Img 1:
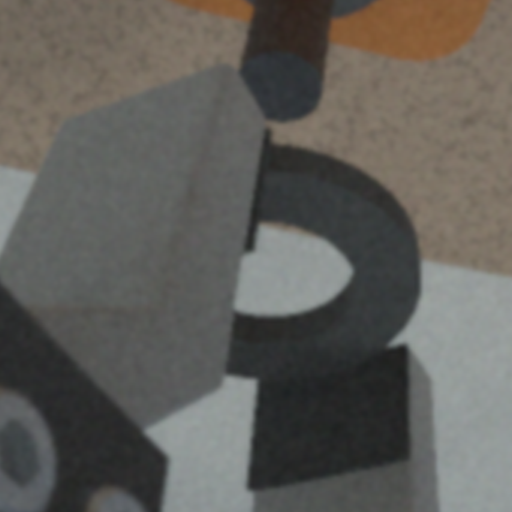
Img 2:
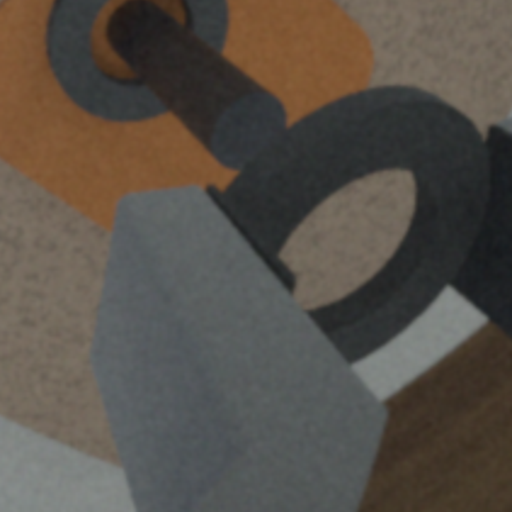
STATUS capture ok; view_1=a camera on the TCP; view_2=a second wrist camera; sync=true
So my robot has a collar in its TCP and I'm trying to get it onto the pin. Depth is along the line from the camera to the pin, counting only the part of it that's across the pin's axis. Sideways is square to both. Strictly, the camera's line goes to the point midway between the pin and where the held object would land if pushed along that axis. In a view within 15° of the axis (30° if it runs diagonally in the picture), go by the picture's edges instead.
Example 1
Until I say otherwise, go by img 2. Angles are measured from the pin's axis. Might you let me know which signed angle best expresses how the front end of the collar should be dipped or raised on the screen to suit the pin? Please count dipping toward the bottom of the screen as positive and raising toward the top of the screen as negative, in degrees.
+3.0°

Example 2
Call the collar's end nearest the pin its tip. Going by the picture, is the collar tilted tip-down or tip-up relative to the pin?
tip-up

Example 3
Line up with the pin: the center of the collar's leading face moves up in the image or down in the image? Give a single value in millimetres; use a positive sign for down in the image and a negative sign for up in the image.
-1.7

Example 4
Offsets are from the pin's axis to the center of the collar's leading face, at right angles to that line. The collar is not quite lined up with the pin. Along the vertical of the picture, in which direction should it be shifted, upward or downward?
Upward

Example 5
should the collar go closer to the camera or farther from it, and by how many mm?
farther from the camera, 2.4 mm
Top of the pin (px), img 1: (279, 88)
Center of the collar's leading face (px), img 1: (265, 258)
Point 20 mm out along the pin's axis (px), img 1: (261, 200)
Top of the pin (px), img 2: (250, 132)
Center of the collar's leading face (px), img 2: (337, 234)
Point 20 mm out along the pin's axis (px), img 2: (332, 206)
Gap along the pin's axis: 25.7 mm
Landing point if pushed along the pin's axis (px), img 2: (229, 132)
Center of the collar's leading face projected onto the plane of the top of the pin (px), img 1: (287, 106)
